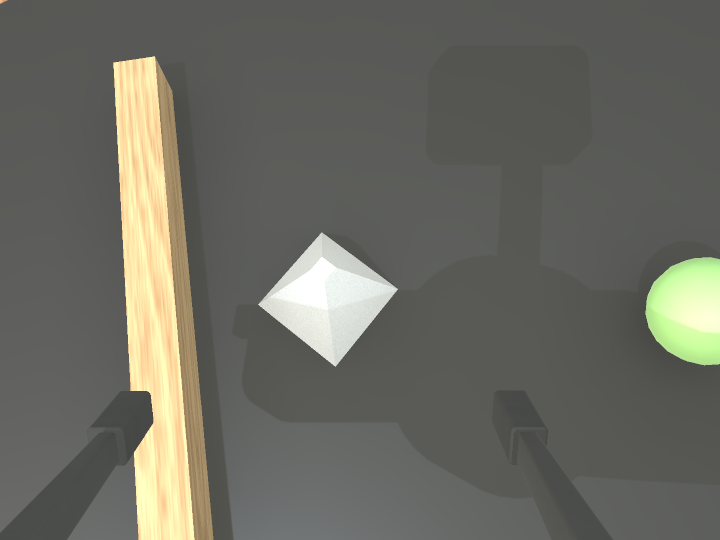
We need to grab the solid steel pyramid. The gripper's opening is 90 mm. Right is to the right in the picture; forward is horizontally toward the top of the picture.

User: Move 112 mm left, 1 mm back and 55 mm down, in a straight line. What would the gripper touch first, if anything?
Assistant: The bar

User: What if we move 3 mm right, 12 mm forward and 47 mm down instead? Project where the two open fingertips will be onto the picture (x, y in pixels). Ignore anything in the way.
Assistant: (211, 385) and (468, 385)

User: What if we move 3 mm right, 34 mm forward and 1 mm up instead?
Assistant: (178, 282) and (495, 281)

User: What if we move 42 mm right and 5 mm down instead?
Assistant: (311, 409) and (640, 408)

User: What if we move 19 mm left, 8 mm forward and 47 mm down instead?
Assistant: (148, 396) and (406, 396)
